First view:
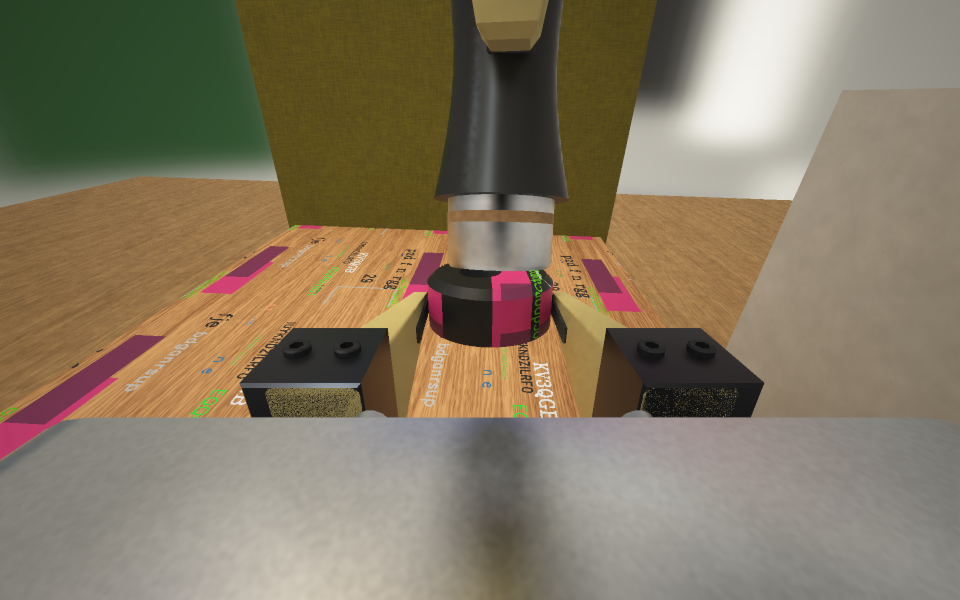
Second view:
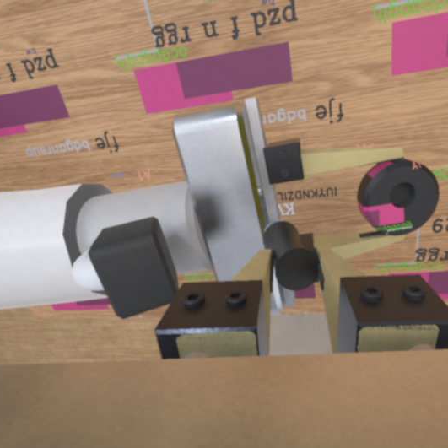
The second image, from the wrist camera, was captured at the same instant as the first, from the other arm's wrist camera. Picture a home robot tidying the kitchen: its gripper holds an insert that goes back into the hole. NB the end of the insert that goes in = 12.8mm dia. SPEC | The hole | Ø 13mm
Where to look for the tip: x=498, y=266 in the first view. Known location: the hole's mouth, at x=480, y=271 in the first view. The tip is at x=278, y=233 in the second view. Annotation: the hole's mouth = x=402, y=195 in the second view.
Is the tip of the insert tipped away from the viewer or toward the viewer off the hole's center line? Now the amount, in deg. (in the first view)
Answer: 11° toward
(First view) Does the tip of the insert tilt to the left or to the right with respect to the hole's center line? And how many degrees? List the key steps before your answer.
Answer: Tip at x=498, y=266
20 mm back along its center line: x=504, y=92
If it were straight, that would be at x=502, y=82
The difference has a component of 3.3 px to the right
At about 9.08 px/mm, that's 3.3 / 9.08 = 0.4 mm
Its tail end leans asin(0.4 / 20) = 1° that way, so its tip points to the left
So: 1° left
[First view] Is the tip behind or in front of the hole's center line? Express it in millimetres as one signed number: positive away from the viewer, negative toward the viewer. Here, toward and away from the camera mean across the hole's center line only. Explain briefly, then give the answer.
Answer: The first view: tip at x=498, y=266, hole at x=480, y=271
The second view: tip at x=278, y=233, hole at x=402, y=195
Let g be the gap along the axis, d the offset away from the first view's camera, and s the offset to the right in the first view
s ≈ 3.3 mm
In the first view it looks 0.6 mm out along the axis: 0.96 g + 0.28 d = 0.6
In the second view it looks 41.4 mm across the axis (down is positive): -0.62 d + 0.79 s = 41.4
Solving: g = 18.9 mm, d = -62.6 mm
So: -62.6
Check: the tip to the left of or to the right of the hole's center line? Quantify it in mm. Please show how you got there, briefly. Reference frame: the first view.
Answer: Tip at x=498, y=266, hole at x=480, y=271
Gap along the axis ≈ 18.8 mm
Pushed straight in, it lands at x=496, y=393
Its miss has a component of 14.6 px to the right
Scale that way ≈ 4.44 px/mm
Offset = 14.6 / 4.44 = 3.3 mm
So: 3.3 mm right
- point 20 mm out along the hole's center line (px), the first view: x=480, y=204
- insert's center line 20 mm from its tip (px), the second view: x=286, y=249
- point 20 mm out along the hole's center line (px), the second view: x=419, y=205
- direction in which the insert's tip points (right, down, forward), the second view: [-0.20, -0.38, 0.90]
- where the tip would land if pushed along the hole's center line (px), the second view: x=278, y=220
